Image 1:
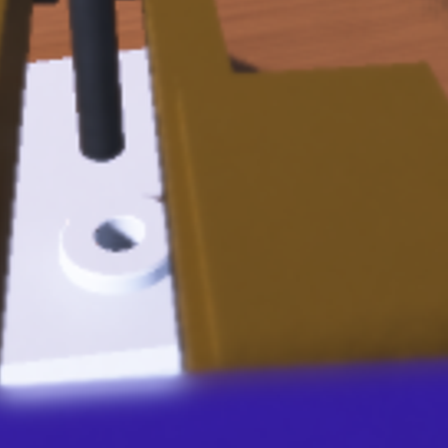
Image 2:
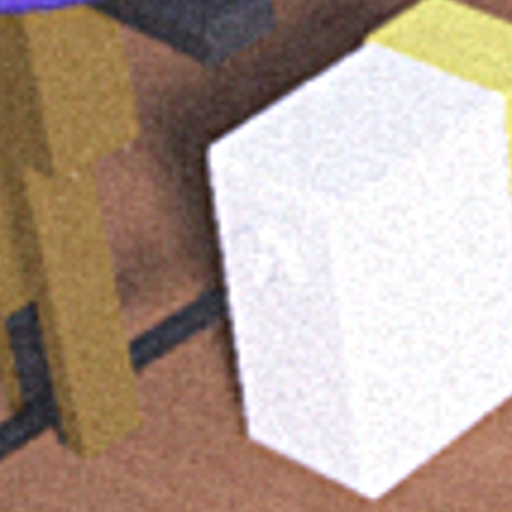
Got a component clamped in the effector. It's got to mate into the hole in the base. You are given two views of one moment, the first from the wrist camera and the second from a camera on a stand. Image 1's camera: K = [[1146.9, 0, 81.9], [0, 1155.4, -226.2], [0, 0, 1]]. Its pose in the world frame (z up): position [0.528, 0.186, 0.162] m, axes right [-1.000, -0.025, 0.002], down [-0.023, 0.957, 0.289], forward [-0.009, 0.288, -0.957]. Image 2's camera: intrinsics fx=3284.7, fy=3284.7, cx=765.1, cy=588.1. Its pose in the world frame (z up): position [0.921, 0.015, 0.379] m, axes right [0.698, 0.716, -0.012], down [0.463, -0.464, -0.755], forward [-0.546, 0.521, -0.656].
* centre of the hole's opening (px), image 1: [119, 233]
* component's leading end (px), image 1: [102, 153]
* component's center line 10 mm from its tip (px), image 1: [97, 75]
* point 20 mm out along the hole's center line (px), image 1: [97, 85]
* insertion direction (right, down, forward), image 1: [0.14, 0.95, 0.29]
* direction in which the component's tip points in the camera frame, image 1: [0.07, 0.96, 0.27]
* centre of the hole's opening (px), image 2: [263, 267]
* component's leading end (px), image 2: [222, 299]
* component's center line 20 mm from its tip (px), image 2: [135, 355]
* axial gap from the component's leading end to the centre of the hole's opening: 10.9 mm
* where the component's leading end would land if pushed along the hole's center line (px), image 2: [266, 269]
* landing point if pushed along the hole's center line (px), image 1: [114, 231]
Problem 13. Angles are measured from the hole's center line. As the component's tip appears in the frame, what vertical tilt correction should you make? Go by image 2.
Tip tilted up
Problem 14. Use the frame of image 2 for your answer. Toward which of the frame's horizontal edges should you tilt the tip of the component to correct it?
Toward the top edge
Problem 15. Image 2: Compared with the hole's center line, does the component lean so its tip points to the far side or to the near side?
near side
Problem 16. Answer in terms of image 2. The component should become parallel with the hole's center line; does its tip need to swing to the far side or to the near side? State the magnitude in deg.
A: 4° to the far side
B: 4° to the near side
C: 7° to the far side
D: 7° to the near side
A
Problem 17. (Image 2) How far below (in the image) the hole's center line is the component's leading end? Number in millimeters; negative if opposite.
0.6
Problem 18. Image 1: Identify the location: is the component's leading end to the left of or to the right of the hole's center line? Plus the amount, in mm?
0.5 mm left
